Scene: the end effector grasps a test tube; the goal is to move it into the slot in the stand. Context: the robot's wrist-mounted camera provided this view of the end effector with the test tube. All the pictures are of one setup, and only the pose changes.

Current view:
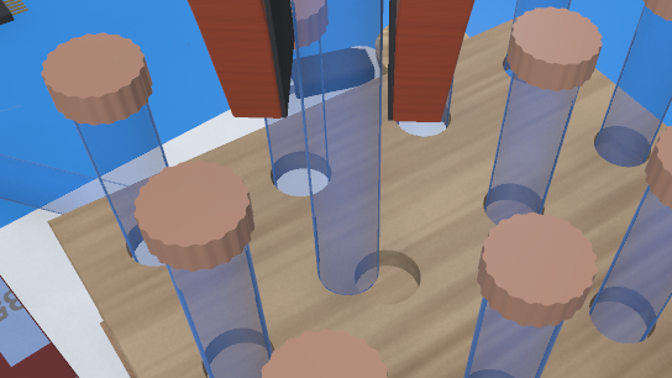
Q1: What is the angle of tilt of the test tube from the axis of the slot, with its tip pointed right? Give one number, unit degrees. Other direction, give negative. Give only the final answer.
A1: 0
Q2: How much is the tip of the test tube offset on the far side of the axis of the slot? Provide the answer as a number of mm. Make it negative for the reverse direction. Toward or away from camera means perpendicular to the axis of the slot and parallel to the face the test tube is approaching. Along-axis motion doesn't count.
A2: +1
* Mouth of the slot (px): [387, 276]
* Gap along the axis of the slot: 0 mm

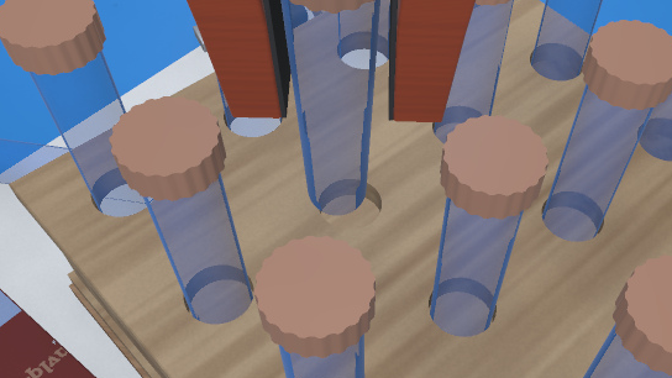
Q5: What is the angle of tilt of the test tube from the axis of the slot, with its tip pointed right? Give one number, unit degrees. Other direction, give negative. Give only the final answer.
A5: -1
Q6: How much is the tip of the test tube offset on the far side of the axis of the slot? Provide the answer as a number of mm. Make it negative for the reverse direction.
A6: +3
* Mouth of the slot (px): [350, 203]
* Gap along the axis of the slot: 2 mm

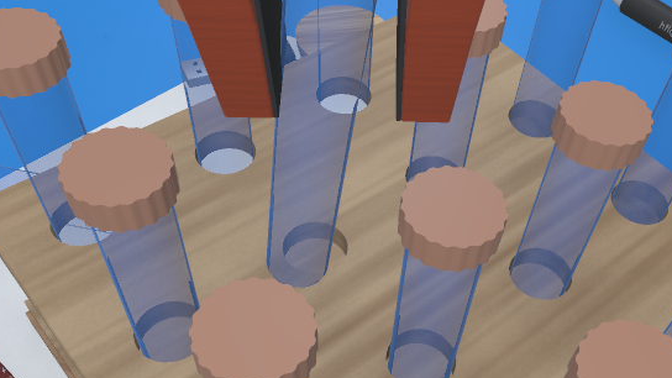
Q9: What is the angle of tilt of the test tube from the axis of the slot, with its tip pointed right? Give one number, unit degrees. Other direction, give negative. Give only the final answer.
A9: -6
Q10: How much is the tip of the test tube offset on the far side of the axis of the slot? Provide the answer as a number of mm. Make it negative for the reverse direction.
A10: -7
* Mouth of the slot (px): [315, 246]
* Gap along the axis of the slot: 2 mm

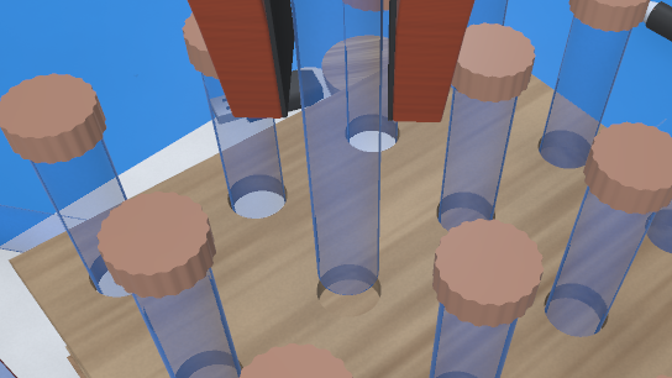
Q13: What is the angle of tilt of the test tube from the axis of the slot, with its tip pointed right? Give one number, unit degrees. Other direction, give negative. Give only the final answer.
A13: 0
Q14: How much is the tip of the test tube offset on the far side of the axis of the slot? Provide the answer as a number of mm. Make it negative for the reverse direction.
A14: 0
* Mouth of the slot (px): [349, 289]
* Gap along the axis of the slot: 8 mm

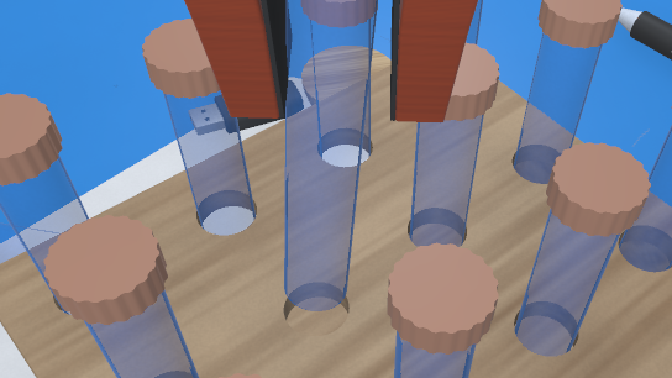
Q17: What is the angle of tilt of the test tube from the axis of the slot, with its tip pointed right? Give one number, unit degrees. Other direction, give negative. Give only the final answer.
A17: -6
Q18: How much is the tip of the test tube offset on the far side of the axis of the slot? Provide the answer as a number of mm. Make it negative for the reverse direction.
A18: -1
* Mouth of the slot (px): [316, 308]
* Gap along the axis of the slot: 9 mm

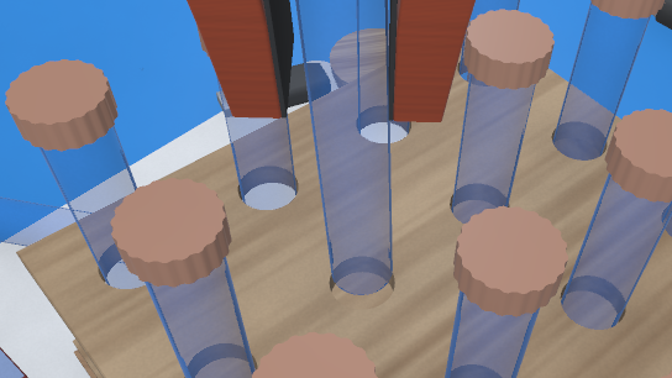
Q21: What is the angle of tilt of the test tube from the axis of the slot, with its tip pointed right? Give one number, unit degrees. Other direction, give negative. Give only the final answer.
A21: +2
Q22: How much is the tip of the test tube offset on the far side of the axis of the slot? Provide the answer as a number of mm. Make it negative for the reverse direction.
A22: 0
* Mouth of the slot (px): [362, 282]
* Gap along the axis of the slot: 4 mm

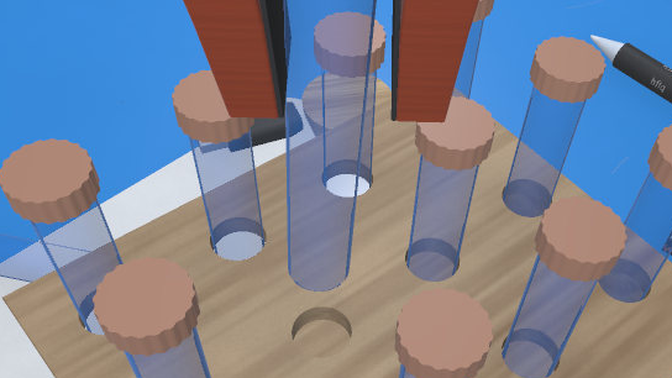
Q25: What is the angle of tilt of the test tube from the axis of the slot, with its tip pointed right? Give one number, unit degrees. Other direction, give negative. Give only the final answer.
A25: -3
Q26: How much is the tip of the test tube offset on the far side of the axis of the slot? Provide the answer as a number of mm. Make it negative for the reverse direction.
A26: +2
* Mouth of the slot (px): [321, 331]
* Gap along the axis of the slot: 28 mm

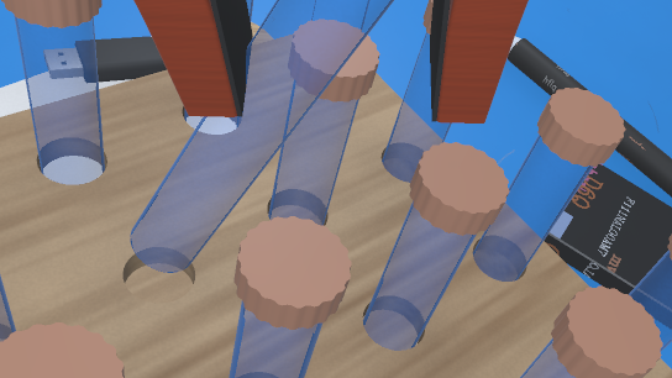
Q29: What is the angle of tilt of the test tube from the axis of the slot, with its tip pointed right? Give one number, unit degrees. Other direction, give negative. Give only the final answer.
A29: -20
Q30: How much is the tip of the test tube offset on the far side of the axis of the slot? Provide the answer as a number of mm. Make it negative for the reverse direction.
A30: +2
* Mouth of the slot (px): [159, 274]
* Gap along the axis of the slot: 8 mm
